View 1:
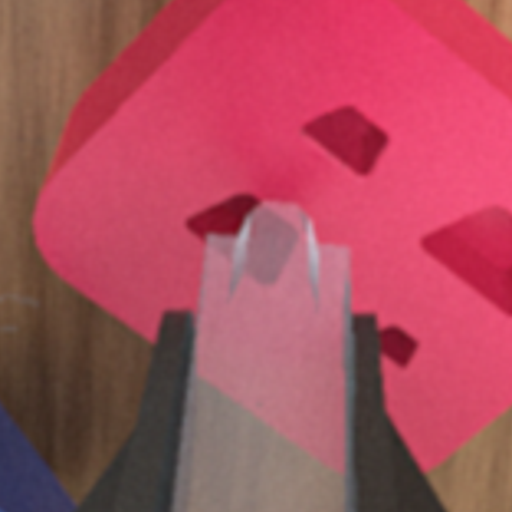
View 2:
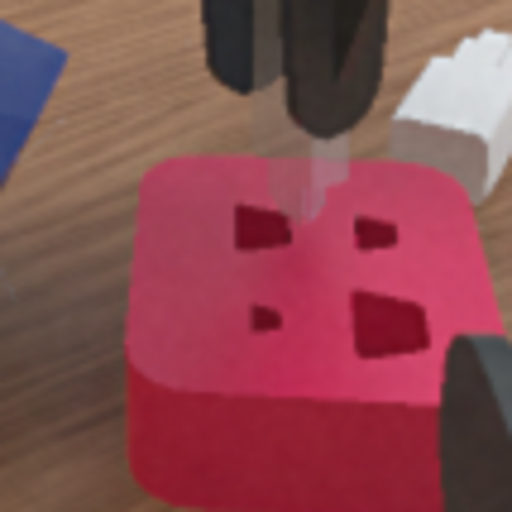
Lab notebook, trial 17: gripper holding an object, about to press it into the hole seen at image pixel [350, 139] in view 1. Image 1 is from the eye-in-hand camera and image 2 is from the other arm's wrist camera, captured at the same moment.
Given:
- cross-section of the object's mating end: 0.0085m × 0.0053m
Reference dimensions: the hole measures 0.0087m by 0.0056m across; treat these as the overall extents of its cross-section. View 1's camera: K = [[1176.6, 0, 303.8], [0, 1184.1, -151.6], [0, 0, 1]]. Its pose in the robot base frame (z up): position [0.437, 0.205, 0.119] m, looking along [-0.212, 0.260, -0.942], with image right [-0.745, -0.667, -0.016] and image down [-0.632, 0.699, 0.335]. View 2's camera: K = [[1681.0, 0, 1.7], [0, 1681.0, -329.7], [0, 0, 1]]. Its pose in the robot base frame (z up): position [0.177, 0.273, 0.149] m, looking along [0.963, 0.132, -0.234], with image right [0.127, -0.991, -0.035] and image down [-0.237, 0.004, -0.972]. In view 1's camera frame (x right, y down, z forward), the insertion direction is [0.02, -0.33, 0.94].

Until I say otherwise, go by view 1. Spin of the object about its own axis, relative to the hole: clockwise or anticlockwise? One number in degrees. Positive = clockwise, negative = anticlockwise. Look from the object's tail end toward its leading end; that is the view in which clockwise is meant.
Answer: -37
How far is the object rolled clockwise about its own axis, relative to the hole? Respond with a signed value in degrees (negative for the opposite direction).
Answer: -37
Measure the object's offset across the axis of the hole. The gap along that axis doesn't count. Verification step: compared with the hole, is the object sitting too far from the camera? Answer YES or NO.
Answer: YES
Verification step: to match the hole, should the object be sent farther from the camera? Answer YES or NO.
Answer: NO
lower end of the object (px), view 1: [279, 216]
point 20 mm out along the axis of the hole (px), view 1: [355, 273]
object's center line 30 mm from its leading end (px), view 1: [265, 461]
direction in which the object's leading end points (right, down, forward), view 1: [0.02, -0.33, 0.94]
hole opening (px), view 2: [375, 232]
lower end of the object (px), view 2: [299, 214]
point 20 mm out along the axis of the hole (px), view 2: [378, 101]
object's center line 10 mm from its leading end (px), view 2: [299, 149]
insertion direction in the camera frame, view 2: [0.04, 0.97, 0.23]
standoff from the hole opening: 2.3 mm
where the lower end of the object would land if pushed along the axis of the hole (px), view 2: [299, 228]
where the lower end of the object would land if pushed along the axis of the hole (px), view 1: [279, 202]
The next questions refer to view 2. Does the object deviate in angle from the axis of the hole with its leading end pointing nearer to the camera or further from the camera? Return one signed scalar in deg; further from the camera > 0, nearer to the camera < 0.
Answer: 0
